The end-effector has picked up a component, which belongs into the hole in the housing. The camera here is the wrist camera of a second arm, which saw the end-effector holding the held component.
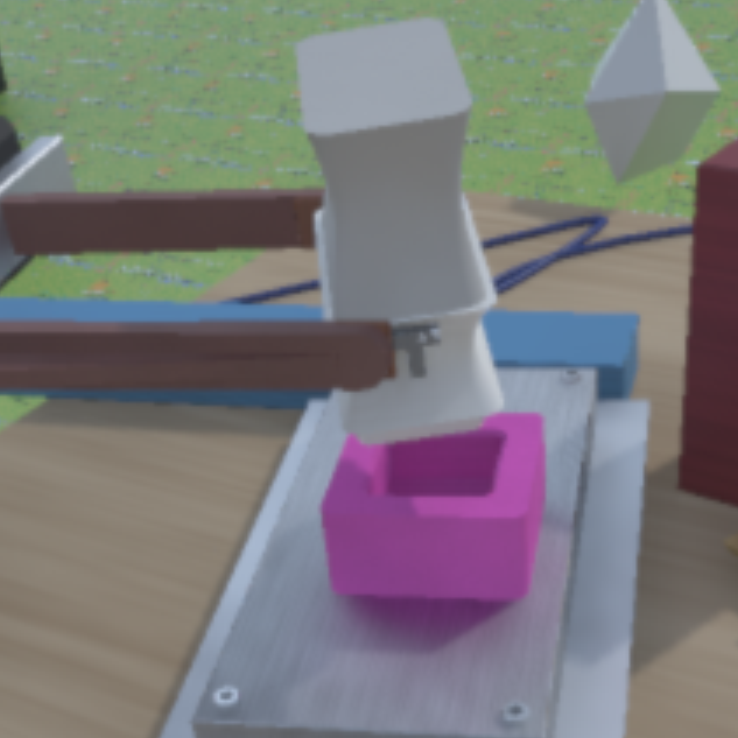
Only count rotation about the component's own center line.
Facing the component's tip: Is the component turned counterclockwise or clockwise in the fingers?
Clockwise

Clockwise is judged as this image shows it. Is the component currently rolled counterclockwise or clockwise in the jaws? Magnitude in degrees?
20° counterclockwise

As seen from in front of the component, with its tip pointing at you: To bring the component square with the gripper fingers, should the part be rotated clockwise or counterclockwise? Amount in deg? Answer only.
20° counterclockwise

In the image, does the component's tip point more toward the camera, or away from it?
Away

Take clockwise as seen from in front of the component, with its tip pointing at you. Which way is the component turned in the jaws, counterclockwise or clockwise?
Clockwise
